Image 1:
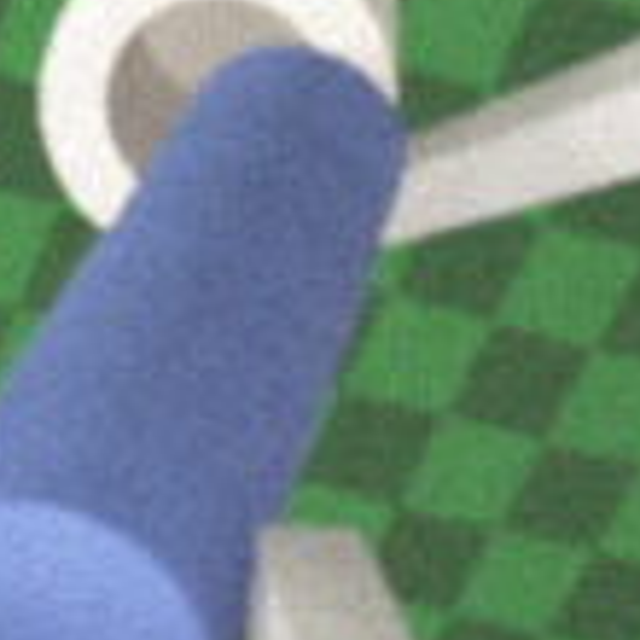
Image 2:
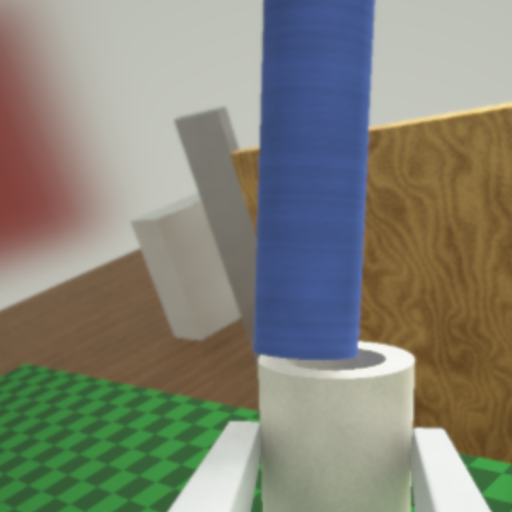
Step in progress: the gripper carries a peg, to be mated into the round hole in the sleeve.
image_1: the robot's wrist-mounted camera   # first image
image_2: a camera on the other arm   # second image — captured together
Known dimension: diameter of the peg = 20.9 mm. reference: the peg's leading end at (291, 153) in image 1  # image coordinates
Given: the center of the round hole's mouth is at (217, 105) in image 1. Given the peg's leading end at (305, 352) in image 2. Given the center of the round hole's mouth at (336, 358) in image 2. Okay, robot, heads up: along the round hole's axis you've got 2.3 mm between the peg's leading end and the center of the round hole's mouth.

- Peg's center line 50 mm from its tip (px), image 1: (188, 358)
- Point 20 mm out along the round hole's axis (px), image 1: (202, 174)
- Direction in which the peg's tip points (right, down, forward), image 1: [0.23, -0.37, 0.90]
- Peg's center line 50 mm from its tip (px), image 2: (315, 93)
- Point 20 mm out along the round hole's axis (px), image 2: (336, 261)
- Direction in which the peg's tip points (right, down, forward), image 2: [-0.05, 0.99, 0.16]
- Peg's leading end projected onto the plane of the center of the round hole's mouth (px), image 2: (306, 363)
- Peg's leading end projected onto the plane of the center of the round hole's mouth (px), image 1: (292, 146)
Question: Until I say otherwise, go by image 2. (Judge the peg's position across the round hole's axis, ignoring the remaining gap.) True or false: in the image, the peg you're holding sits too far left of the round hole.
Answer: True
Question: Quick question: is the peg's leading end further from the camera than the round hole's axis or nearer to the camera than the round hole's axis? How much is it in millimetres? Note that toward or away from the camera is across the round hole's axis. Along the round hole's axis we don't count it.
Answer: Nearer, 5 mm
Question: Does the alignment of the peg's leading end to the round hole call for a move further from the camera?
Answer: Yes
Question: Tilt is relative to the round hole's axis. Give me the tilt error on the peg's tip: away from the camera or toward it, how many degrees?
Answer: Toward the camera, 6°
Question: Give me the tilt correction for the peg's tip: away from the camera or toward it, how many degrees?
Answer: Away from the camera, 6°
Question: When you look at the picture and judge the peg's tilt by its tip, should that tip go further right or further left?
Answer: The tip should go further right.
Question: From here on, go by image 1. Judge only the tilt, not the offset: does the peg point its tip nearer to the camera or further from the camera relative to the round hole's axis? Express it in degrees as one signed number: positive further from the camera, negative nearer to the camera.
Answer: -1
